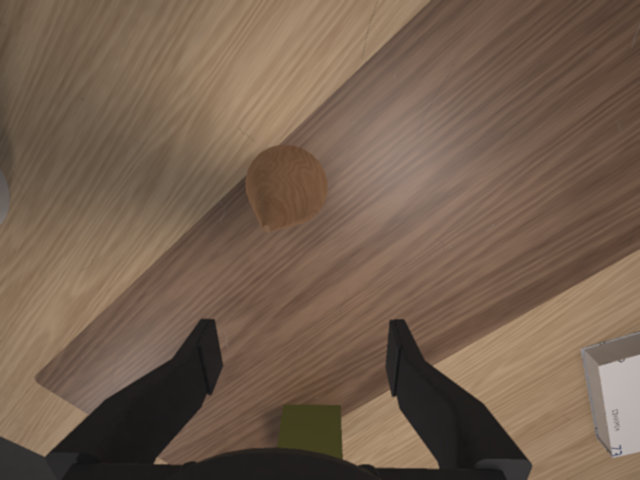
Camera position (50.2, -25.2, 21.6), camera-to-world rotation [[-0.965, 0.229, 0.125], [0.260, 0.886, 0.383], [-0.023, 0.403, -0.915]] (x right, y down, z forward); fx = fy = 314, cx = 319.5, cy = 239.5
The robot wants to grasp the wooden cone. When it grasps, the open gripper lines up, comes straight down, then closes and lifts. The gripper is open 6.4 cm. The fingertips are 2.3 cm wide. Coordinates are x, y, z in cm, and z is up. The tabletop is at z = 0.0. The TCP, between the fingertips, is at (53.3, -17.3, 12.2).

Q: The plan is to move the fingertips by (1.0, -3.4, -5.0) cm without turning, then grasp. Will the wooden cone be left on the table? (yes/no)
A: no
